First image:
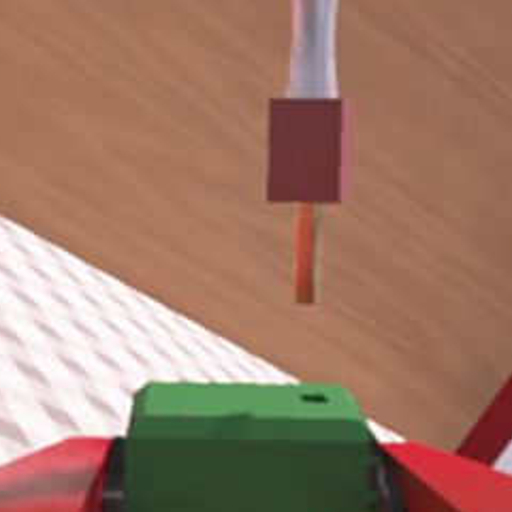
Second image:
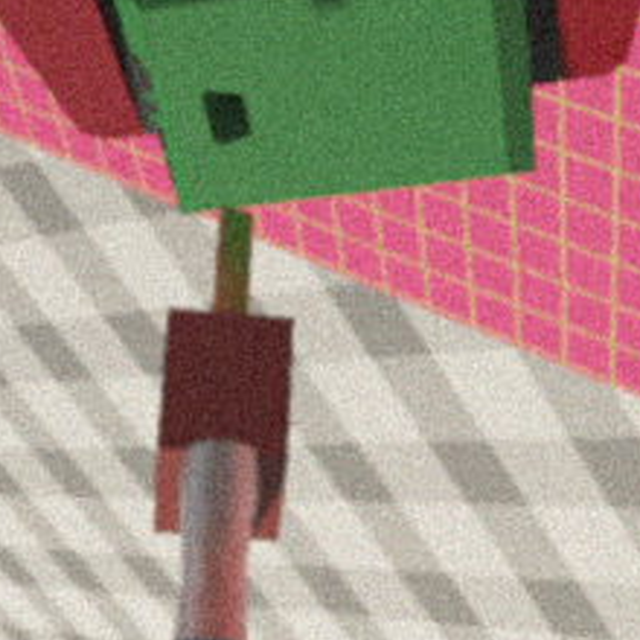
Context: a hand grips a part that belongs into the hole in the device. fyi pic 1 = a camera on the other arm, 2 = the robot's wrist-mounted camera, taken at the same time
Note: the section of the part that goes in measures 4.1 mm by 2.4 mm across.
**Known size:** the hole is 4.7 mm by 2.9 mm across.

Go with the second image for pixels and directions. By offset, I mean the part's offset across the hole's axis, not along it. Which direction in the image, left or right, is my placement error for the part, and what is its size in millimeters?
Right, 1 mm

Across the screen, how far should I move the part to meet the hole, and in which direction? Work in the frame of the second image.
1 mm to the left

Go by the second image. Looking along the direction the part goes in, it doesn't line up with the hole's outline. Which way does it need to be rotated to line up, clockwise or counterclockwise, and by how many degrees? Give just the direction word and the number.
counterclockwise 15.2
